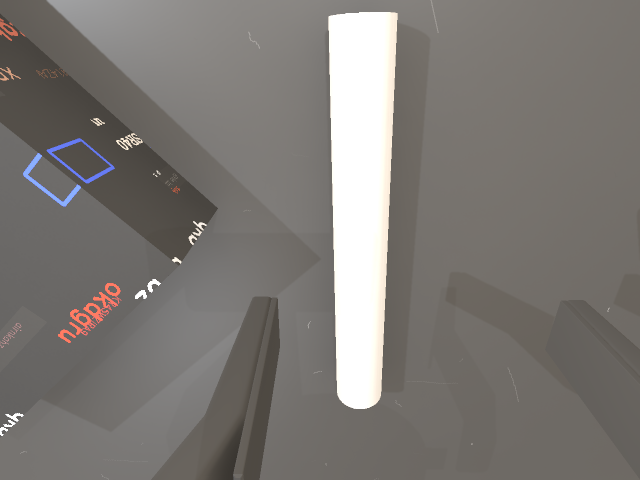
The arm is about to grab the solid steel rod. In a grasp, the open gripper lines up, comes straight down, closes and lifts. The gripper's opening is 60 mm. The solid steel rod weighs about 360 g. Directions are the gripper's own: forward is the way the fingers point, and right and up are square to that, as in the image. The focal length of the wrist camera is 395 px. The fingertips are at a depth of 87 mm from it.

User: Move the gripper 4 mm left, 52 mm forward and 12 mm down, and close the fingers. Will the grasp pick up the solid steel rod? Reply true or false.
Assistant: false
